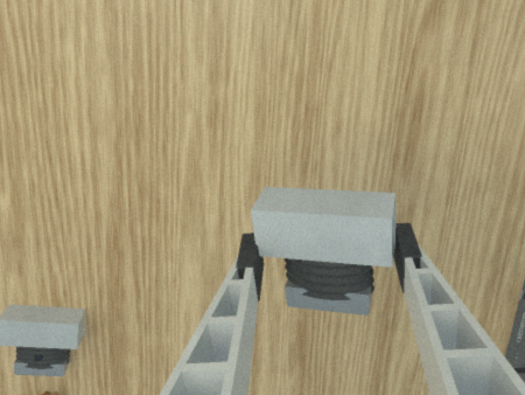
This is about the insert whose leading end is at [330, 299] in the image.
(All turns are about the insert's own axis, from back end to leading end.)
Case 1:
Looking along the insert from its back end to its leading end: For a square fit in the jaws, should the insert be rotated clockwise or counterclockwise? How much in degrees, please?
Counterclockwise, 13 degrees
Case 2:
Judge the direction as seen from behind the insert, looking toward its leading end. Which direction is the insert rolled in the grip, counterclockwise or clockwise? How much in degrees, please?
Clockwise, 13 degrees
